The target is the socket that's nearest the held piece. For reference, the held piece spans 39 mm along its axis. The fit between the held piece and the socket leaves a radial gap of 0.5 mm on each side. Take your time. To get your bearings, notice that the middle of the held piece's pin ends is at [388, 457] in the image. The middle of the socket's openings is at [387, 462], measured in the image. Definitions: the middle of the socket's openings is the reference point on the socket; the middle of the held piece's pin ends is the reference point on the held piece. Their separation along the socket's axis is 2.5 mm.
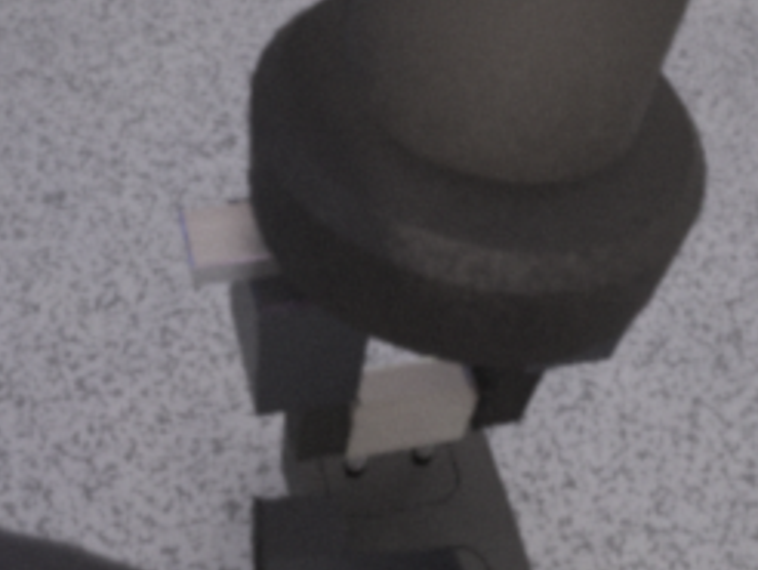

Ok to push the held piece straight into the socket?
Yes. It's lined up and straight, so push it straight in.
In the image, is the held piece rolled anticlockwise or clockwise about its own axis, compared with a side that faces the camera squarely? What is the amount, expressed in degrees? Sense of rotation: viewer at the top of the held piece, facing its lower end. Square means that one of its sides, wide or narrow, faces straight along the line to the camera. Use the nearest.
29.3° anticlockwise
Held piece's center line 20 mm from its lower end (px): [399, 420]
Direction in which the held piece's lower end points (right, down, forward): [-0.05, 0.42, 0.91]
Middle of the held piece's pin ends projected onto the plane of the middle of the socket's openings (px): [387, 461]
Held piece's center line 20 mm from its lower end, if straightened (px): [399, 420]
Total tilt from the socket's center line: 0.0°
